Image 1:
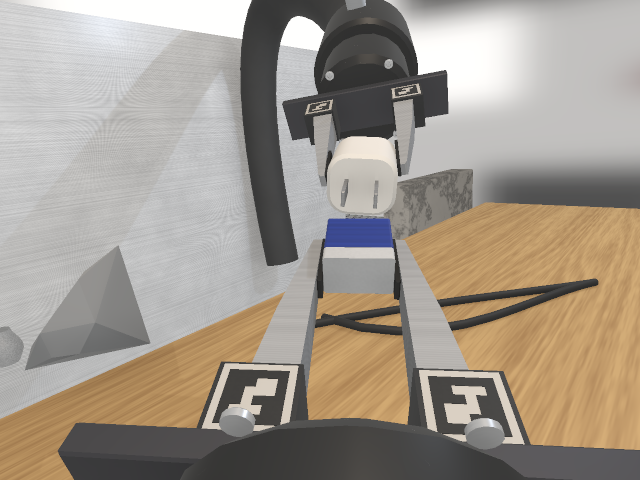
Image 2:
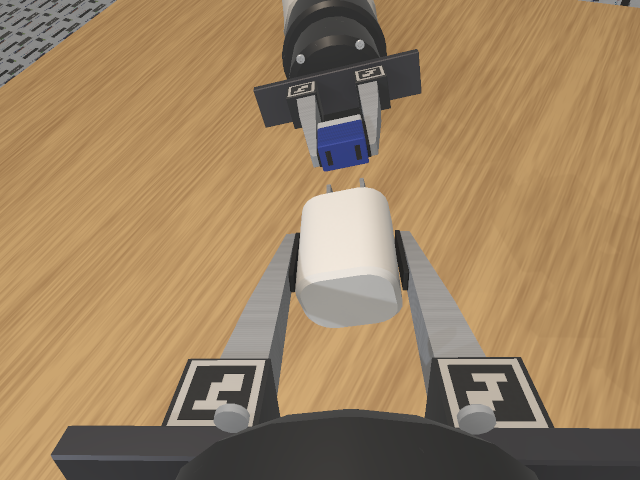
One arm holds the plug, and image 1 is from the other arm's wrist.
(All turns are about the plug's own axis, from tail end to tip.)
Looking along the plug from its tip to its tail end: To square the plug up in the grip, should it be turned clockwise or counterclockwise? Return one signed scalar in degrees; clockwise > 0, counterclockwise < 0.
-12
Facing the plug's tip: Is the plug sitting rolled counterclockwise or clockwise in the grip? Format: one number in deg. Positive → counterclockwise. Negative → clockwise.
-12
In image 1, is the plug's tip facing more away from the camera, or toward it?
Toward
